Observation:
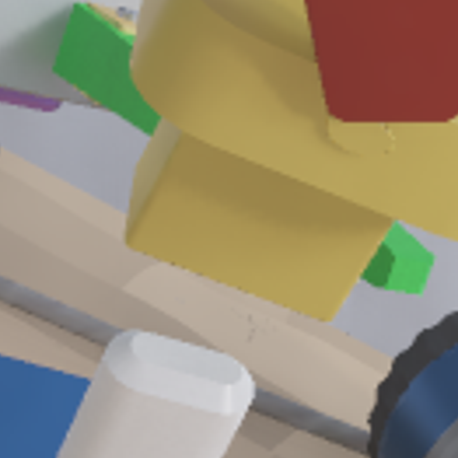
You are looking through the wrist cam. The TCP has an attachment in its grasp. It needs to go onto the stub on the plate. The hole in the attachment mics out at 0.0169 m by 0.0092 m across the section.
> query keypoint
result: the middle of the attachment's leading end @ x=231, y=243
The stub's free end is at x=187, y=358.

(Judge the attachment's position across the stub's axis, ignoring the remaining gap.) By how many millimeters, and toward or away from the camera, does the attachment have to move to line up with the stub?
3 mm toward the camera.
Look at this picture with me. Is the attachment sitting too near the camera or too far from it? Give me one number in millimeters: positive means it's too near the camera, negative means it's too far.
-3 mm
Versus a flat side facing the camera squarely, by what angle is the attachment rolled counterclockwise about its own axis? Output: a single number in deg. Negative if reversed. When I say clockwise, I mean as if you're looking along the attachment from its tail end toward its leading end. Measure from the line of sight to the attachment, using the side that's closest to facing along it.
16
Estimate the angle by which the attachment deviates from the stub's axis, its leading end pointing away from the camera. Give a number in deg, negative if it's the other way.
-7
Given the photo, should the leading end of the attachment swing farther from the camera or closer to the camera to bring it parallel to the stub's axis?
farther
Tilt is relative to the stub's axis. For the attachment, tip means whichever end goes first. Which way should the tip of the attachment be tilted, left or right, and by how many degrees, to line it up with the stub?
Right, 3 degrees
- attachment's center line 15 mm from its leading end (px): x=299, y=124
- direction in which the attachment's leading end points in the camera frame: [-0.47, 0.81, 0.35]
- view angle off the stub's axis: 46°
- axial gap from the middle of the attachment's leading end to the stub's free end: 13 mm
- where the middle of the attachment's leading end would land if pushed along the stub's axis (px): x=188, y=331
